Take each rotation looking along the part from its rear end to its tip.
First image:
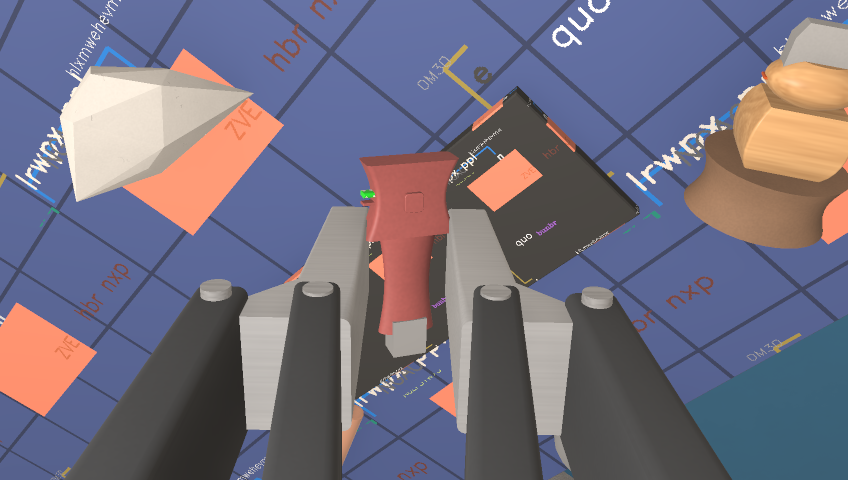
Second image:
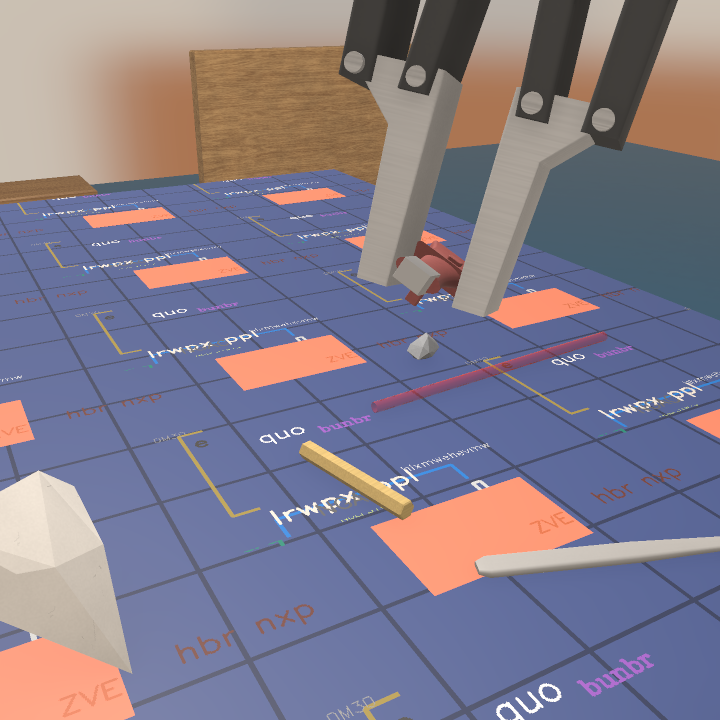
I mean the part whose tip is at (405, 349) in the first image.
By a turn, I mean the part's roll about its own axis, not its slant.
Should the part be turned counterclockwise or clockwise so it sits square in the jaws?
clockwise
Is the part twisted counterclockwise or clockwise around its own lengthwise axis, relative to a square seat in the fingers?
counterclockwise
